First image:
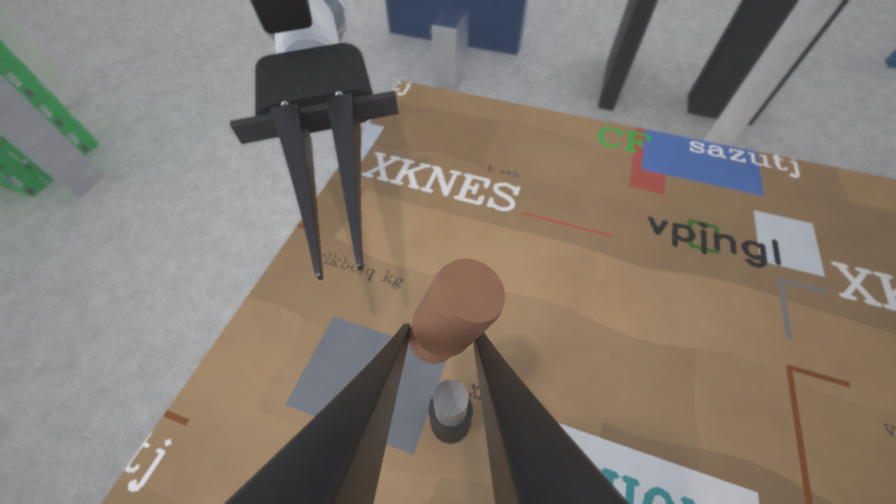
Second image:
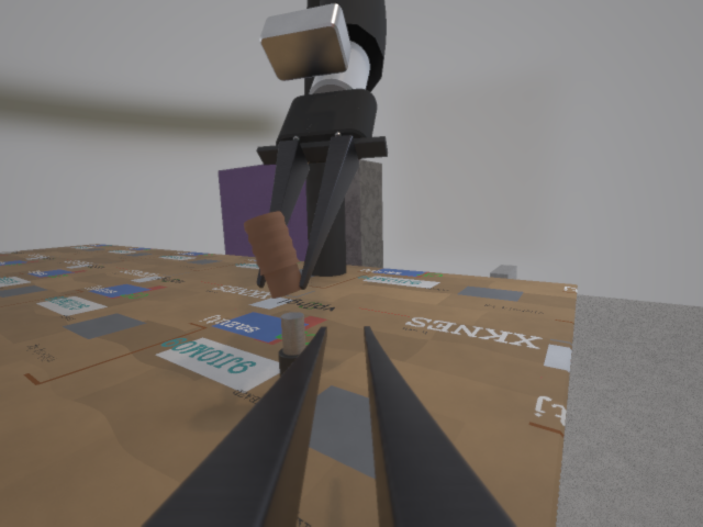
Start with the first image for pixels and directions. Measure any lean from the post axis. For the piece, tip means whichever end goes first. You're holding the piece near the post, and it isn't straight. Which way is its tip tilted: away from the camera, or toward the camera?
away
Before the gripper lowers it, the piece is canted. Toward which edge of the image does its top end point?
Right
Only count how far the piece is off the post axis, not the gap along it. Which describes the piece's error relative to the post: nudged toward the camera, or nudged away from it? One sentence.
It's nudged away from the camera.
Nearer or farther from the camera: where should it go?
nearer
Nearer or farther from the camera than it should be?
farther
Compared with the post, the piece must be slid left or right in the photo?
Right
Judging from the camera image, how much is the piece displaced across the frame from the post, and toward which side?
6.4 mm toward the left
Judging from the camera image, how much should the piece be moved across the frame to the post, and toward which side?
6.4 mm toward the right
